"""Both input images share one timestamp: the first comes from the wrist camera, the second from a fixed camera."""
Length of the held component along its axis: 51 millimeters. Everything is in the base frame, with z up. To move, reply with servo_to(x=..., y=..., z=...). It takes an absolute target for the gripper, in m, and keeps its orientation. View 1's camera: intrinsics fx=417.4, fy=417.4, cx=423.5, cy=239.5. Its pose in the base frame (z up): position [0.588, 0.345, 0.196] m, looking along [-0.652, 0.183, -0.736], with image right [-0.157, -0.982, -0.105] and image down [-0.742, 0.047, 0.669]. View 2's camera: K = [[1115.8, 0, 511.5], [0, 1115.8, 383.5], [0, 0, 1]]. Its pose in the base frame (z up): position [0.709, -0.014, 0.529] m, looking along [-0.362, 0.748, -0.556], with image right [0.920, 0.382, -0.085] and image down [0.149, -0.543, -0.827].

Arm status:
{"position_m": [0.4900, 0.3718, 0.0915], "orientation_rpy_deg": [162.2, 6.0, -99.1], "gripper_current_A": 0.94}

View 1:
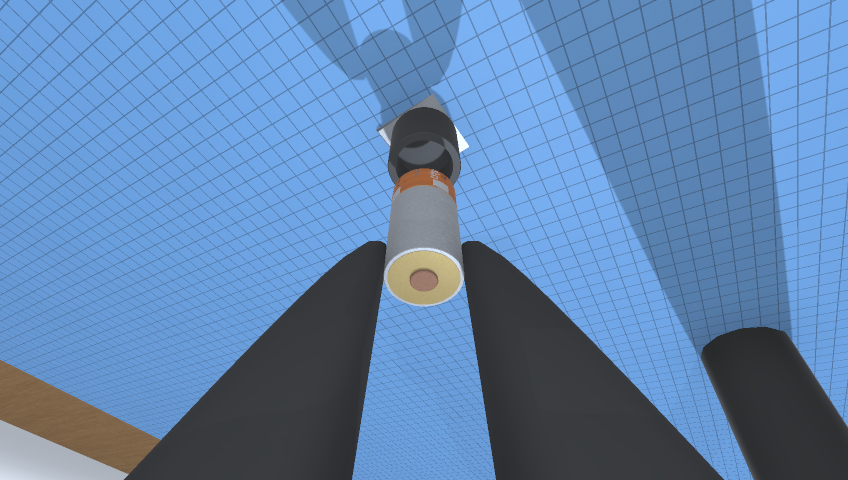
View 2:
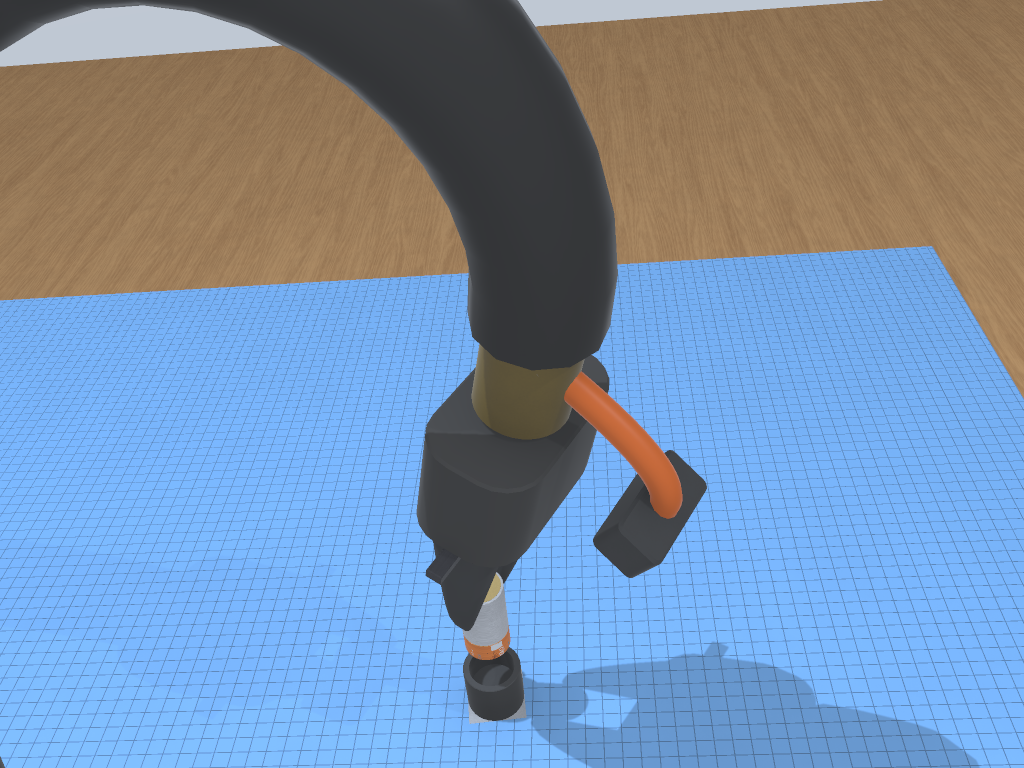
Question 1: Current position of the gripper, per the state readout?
[0.4900, 0.3718, 0.0915]

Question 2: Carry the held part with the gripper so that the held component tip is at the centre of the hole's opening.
servo_to(x=0.4888, y=0.3744, z=0.0673)

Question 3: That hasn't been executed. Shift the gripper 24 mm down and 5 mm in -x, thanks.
servo_to(x=0.4850, y=0.3718, z=0.0675)
